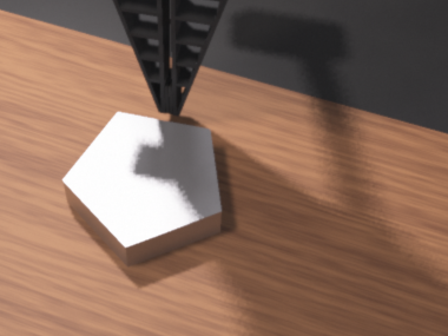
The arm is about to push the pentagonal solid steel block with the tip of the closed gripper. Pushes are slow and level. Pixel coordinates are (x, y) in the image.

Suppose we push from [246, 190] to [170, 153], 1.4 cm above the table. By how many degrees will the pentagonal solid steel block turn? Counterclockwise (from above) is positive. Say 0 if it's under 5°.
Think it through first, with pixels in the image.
In the image, it goes mostly left.
The center of mass is at [148, 184].
The push's line passes above the center of mass.
Pushing left, above the center of mass, turns it counterclockwise.
Answer: 24
